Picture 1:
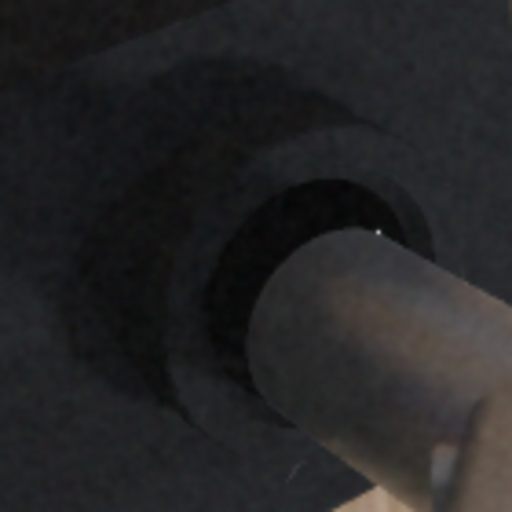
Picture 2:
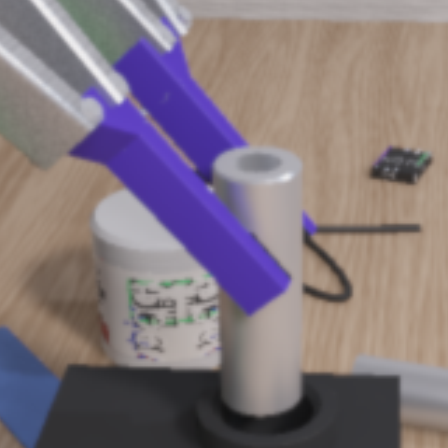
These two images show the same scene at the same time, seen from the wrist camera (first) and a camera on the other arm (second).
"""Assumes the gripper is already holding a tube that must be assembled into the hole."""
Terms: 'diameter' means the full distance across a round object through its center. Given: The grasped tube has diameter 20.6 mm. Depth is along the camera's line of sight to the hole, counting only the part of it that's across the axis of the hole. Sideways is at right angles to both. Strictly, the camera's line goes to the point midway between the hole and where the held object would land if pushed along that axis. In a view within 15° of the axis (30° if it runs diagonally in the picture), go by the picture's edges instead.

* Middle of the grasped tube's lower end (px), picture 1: (335, 327)
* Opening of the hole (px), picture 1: (322, 299)
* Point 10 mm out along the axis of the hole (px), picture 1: (377, 334)
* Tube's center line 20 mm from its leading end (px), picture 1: (454, 403)
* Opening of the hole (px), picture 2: (266, 403)
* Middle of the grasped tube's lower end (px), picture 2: (261, 392)
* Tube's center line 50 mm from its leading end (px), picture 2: (258, 214)
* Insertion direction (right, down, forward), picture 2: [0.02, 0.83, 0.56]
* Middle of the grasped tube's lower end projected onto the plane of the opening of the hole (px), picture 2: (261, 405)
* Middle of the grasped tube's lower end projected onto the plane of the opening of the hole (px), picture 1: (314, 312)

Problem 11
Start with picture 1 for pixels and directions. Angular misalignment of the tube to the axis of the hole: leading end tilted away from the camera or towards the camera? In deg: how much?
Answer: 0.0 deg

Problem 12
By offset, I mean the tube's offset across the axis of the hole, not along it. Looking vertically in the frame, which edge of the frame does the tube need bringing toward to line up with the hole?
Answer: The top edge

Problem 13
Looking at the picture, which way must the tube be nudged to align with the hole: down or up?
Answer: Up

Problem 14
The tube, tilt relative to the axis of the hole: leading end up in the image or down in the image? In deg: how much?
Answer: 0.0 deg
